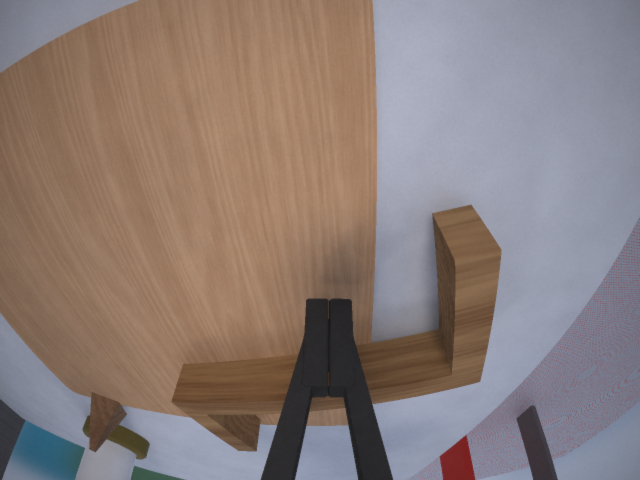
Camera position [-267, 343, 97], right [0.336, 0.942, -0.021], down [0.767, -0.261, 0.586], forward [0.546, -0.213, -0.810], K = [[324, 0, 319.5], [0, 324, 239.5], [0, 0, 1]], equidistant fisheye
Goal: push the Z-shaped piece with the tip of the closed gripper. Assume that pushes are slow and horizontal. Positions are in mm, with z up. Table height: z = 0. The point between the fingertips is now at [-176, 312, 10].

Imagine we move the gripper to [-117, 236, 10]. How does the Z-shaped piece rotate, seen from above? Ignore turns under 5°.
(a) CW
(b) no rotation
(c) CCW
c
